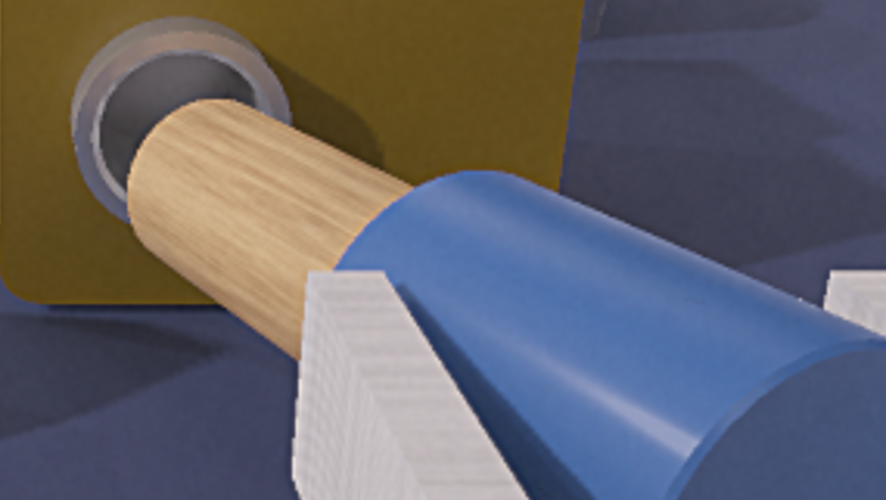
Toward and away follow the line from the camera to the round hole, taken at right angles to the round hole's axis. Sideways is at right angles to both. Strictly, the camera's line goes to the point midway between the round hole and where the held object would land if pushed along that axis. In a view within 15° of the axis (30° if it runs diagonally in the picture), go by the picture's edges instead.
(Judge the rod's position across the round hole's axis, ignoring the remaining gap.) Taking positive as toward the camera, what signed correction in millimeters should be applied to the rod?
+1 mm
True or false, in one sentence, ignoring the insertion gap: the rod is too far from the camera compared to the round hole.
True, it is too far from the camera.
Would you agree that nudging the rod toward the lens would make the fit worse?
No
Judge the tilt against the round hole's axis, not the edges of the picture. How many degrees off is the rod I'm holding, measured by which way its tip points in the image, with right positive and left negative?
-19.9°
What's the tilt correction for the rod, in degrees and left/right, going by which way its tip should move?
19.9° right
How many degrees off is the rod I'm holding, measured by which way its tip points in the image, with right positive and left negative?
-19.9°
